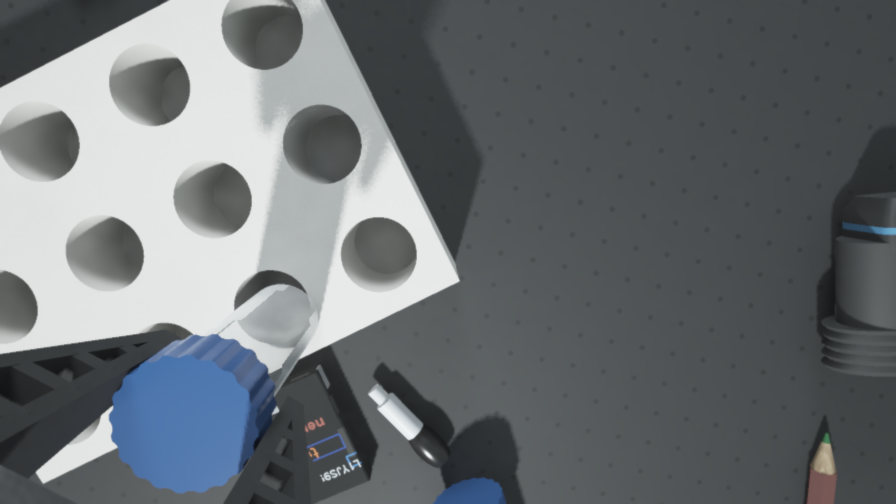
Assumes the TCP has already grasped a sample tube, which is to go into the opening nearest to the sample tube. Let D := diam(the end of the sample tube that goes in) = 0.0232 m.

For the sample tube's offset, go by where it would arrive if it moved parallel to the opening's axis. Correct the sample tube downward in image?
No
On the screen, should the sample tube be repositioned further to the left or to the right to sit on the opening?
It should be repositioned further to the left.
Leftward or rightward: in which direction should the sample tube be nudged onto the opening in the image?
Leftward
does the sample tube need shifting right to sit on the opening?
no
